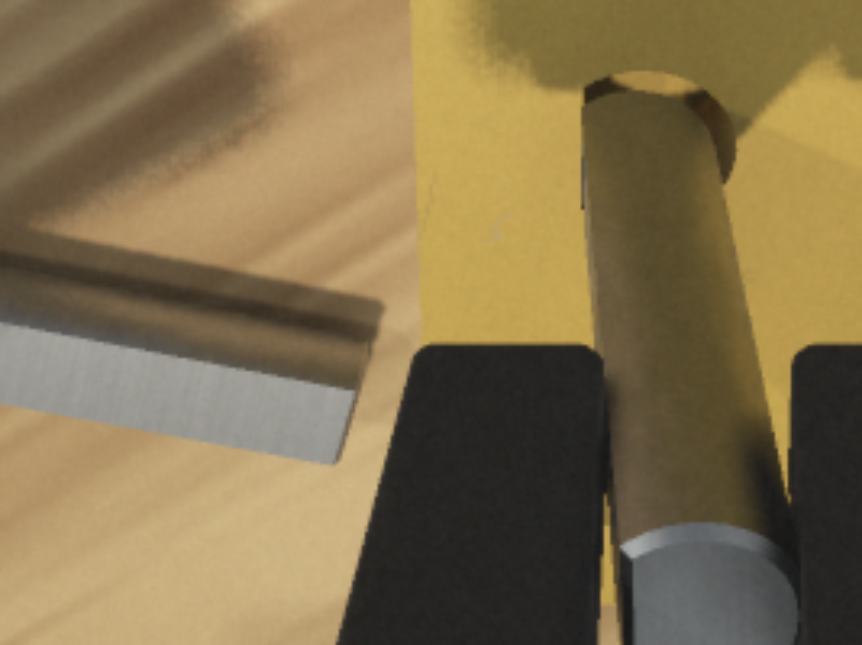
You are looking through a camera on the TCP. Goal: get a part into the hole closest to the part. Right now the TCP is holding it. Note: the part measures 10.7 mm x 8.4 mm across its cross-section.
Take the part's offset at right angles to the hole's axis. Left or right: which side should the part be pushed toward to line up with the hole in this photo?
right

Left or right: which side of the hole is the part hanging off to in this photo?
left

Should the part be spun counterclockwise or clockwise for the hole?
Clockwise

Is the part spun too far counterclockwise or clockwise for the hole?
Counterclockwise

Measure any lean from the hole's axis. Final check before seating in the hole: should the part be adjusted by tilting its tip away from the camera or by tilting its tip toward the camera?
It should be adjusted by tilting its tip 5° toward the camera.

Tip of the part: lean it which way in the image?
Right

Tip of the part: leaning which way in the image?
Left

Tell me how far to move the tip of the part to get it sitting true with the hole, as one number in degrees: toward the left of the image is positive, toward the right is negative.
-4°
